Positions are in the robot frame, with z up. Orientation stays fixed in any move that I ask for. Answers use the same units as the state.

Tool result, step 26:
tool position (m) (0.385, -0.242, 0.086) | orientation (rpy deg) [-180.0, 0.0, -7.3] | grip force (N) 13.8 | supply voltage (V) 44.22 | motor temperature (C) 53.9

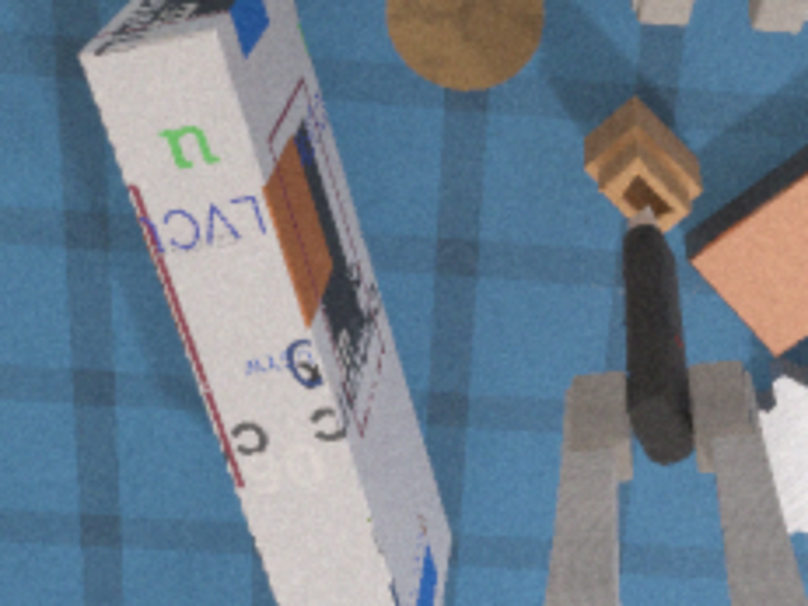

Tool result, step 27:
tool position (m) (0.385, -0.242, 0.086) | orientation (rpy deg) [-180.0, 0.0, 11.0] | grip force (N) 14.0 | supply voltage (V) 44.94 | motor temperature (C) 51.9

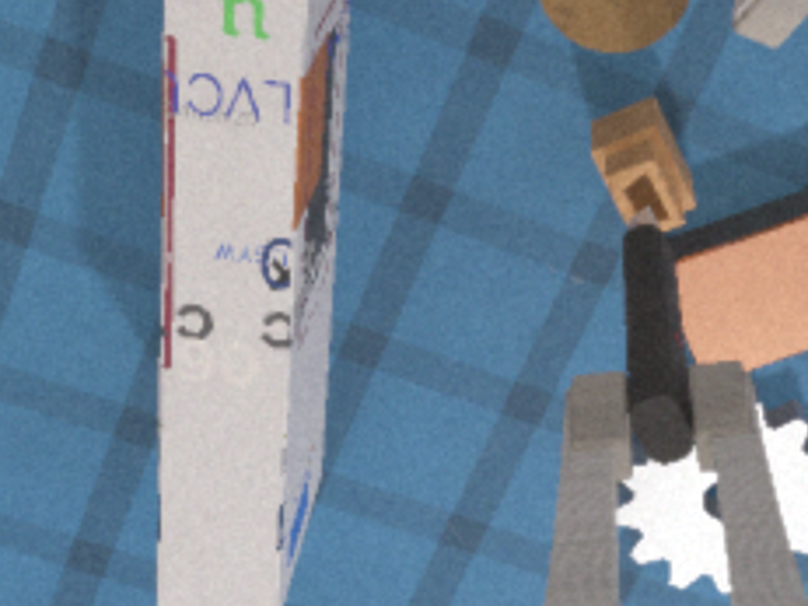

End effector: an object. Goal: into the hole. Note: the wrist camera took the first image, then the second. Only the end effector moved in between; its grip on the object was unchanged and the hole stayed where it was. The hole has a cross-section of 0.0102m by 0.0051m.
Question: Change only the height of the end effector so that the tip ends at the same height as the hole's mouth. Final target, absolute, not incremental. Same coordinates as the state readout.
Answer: (0.385, -0.242, 0.074)
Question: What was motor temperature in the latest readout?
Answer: 51.9 C
